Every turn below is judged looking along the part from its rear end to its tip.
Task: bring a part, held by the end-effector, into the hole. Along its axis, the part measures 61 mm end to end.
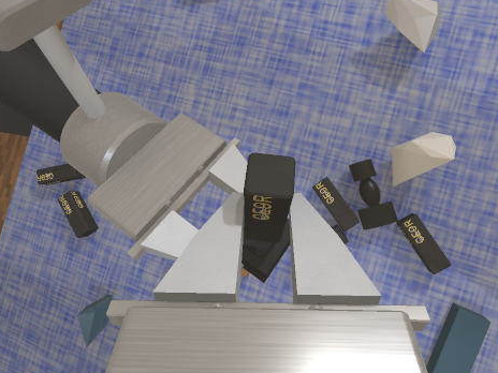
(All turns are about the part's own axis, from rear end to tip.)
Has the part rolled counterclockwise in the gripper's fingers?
no
